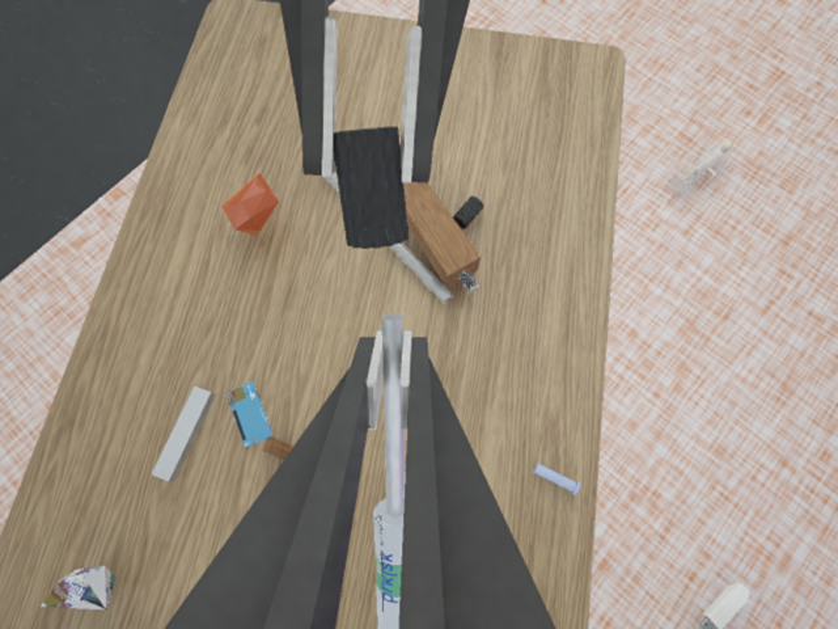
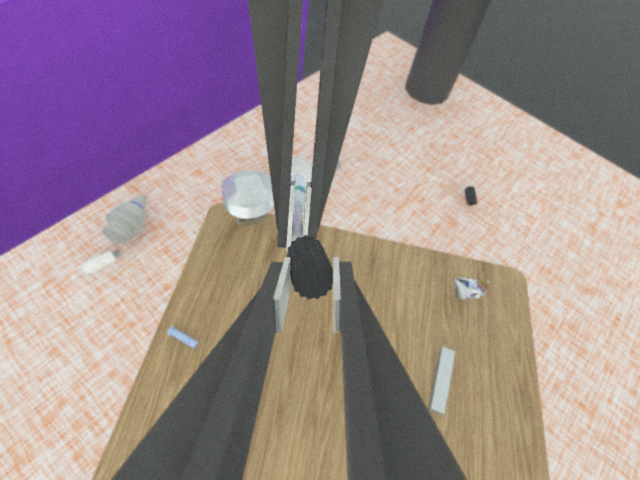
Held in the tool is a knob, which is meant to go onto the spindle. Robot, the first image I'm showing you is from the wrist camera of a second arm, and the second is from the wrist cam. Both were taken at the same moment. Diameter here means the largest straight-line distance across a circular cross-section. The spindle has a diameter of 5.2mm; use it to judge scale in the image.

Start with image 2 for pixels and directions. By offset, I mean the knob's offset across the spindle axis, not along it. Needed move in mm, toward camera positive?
-1.9 mm
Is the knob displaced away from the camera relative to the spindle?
No
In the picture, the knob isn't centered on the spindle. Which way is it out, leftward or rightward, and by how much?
Rightward, 3.1 mm
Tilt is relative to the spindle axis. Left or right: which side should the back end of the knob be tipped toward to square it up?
Left
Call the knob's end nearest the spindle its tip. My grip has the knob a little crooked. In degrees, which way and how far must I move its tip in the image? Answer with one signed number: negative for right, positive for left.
-5°
